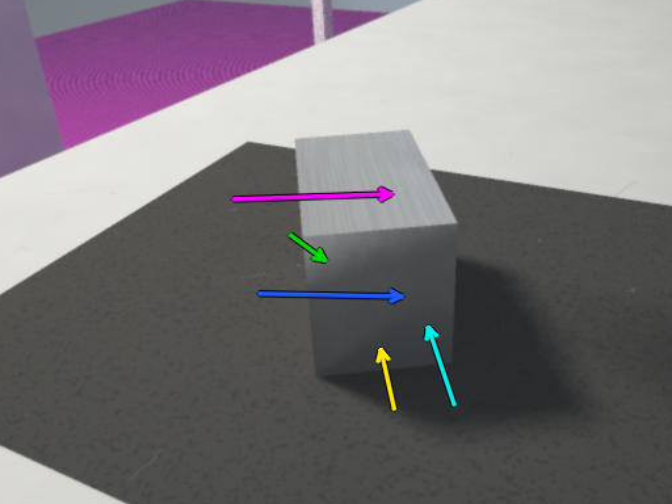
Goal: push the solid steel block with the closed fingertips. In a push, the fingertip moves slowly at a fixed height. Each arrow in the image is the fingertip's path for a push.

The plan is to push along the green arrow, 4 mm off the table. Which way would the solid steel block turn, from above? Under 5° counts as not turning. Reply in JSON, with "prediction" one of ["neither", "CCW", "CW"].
{"prediction": "neither"}

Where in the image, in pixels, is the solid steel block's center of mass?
[366, 241]

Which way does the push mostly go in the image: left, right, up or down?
right

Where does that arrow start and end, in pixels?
From [290, 235] to [324, 260]
